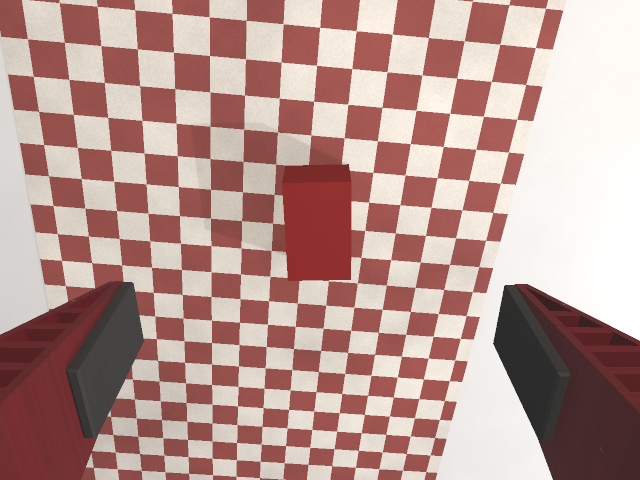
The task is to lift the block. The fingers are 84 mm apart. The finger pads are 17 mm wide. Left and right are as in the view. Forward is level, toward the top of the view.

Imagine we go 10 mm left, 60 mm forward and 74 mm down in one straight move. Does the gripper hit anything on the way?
No
